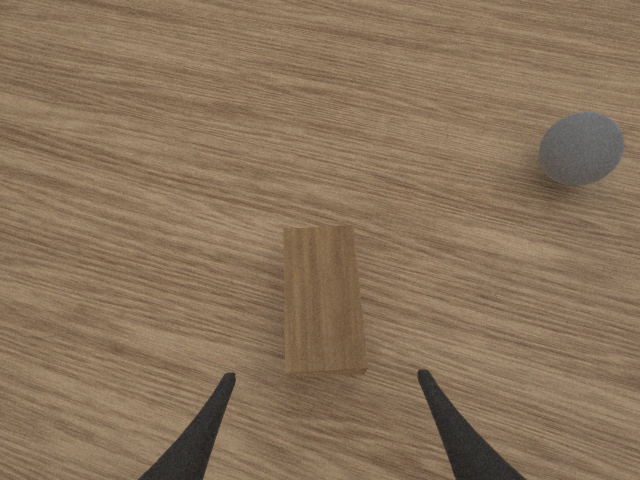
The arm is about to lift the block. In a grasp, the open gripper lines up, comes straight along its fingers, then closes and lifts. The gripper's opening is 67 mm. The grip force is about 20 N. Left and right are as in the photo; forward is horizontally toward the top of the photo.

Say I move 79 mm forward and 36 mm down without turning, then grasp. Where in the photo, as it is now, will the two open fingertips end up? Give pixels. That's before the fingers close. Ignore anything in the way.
(263, 234) and (387, 231)

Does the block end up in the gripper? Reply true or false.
false

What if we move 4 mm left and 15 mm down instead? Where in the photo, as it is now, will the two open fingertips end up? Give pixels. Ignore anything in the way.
(232, 382) and (399, 379)

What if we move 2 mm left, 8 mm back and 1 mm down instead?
(227, 401) and (412, 398)
